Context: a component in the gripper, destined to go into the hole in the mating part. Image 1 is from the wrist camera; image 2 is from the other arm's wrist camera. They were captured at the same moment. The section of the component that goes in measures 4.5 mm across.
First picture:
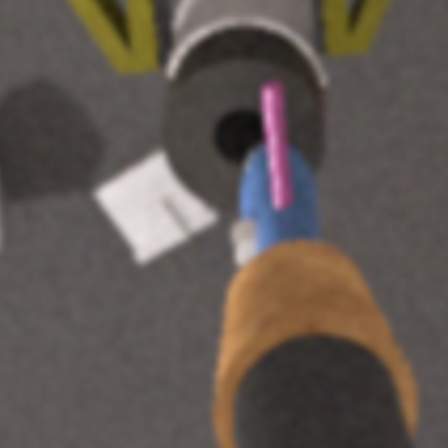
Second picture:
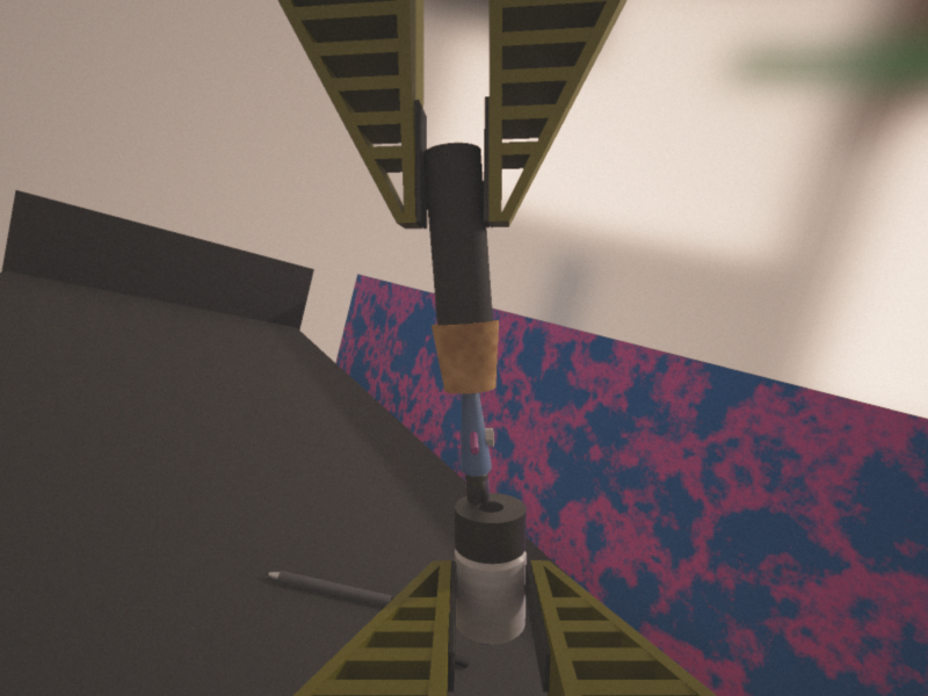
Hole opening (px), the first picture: [243, 137]
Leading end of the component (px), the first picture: [273, 165]
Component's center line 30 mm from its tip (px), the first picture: [308, 368]
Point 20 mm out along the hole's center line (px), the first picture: [240, 263]
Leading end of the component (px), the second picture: [478, 499]
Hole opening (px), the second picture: [490, 506]
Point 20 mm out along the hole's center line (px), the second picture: [490, 403]
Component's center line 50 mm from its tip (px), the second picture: [458, 240]
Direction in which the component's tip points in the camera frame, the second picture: [0.08, 0.99, 0.10]
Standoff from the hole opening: 0.5 mm
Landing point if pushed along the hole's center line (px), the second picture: [478, 501]
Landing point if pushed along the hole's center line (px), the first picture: [273, 162]
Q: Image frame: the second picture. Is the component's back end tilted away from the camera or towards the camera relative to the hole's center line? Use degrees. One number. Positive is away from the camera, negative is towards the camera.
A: -1.1
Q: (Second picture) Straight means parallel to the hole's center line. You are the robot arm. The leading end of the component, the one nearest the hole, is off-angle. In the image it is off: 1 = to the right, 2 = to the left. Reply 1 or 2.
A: 1
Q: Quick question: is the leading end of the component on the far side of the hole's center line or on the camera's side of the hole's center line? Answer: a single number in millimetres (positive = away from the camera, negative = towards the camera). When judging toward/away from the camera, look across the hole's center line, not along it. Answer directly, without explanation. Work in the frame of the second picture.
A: +2.4
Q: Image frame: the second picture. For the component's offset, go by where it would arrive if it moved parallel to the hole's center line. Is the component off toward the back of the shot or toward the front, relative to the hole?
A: Toward the back
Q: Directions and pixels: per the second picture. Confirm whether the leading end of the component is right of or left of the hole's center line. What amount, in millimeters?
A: Left, 2.3 mm
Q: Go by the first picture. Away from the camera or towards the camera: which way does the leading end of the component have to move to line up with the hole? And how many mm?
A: Towards, 2.3 mm
